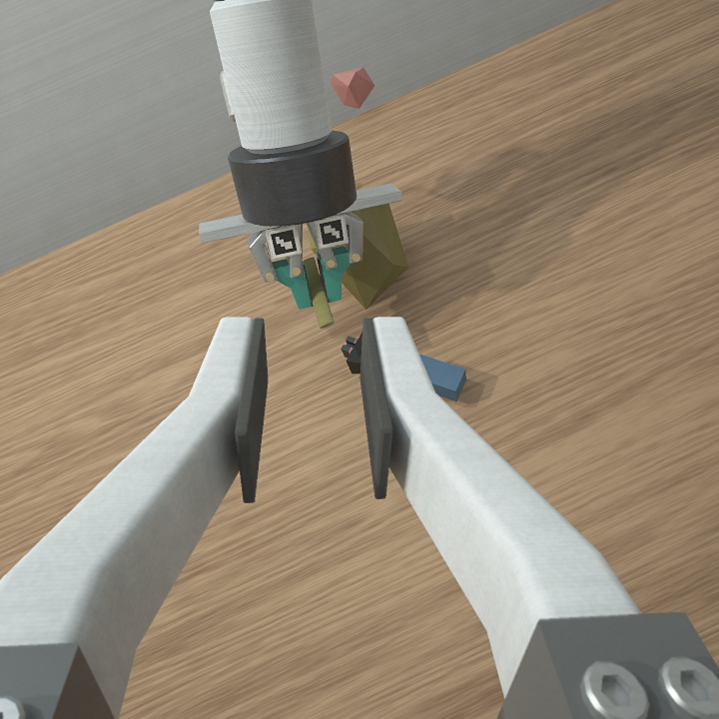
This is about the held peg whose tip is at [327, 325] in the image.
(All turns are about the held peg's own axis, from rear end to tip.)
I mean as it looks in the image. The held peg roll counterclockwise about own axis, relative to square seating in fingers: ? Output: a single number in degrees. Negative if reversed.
17
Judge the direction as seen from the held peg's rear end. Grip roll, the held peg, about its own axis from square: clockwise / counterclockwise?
clockwise
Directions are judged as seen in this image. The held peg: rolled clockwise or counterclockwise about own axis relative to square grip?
counterclockwise
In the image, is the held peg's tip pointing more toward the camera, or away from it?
toward
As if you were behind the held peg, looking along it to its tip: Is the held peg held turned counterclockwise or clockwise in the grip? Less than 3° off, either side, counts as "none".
clockwise
